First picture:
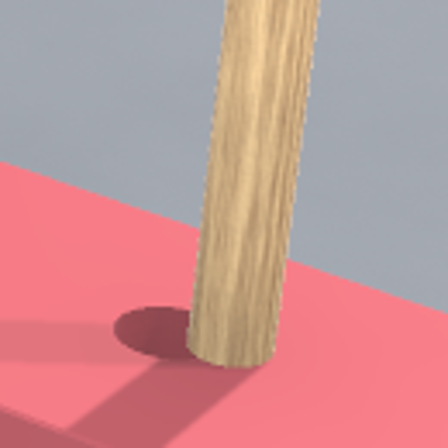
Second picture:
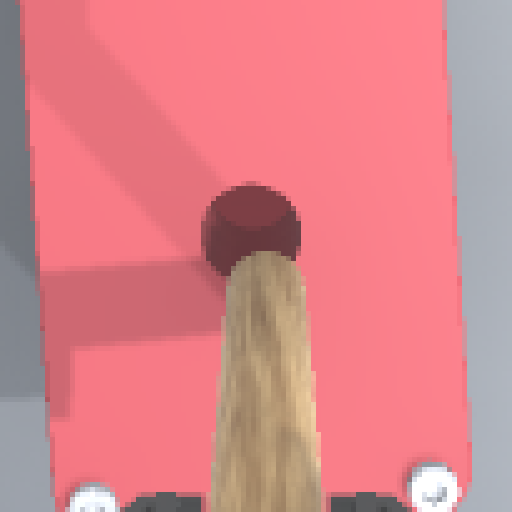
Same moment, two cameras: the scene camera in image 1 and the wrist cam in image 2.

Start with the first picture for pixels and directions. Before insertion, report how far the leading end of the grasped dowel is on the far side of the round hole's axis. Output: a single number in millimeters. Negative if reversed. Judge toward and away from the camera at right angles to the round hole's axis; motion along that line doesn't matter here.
-2.1
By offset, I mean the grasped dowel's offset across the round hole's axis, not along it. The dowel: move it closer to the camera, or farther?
Farther
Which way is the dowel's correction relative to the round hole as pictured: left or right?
Left
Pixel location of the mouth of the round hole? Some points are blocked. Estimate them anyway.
(169, 332)
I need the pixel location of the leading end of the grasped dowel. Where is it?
(230, 346)
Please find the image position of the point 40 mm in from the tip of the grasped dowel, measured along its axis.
(269, 30)
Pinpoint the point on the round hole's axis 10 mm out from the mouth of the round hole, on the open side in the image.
(178, 257)
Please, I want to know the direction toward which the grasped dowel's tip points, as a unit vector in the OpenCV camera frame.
[-0.06, 0.86, 0.50]
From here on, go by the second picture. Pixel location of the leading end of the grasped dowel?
(266, 290)
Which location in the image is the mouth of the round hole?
(250, 234)
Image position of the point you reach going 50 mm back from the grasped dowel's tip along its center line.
(266, 473)
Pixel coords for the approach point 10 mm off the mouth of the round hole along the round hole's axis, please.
(250, 259)
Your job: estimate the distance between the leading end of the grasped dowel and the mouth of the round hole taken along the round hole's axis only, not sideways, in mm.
0.2 mm
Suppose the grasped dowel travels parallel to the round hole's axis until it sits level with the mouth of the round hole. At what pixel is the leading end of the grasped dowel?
(266, 289)
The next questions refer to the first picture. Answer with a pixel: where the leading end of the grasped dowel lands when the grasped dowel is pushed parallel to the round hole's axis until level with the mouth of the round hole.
(230, 347)
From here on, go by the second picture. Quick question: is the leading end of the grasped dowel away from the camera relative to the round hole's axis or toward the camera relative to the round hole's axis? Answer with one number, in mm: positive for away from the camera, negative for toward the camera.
+7.3
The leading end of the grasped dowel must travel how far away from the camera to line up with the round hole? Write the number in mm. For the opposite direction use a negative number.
-7.3
